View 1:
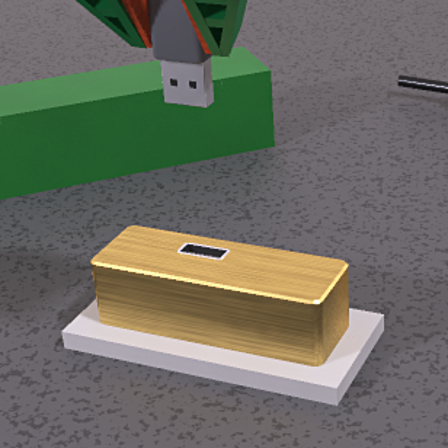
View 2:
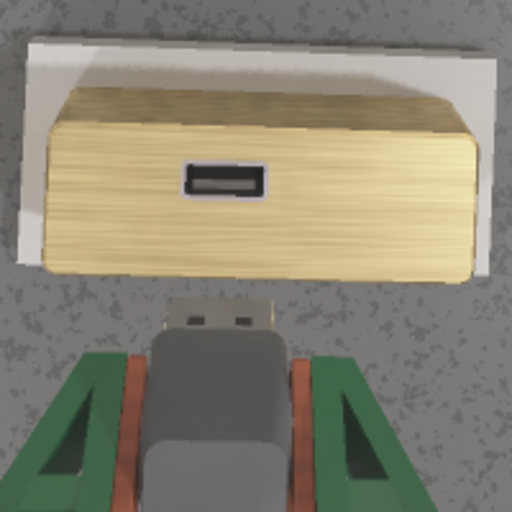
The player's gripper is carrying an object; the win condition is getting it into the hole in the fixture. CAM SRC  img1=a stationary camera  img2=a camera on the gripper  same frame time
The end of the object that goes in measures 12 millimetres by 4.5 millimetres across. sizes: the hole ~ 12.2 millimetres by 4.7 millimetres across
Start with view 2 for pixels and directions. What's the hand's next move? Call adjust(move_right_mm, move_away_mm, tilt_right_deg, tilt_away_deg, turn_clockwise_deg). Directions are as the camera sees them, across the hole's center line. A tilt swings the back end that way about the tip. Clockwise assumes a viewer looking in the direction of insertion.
adjust(0.1, 0.0, 0, 0, 0)
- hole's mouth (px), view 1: (203, 251)
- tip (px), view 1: (189, 102)
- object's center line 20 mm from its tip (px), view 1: (182, 23)
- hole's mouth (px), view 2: (224, 180)
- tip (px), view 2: (219, 316)
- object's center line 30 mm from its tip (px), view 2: (214, 484)
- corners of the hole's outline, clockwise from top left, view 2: (185, 164), (264, 166), (263, 197), (184, 194)
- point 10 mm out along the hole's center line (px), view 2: (223, 205)
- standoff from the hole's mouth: 42.7 mm
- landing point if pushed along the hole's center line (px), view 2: (224, 180)
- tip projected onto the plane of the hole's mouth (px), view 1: (203, 251)
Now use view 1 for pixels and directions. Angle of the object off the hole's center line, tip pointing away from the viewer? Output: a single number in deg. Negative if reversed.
0.1
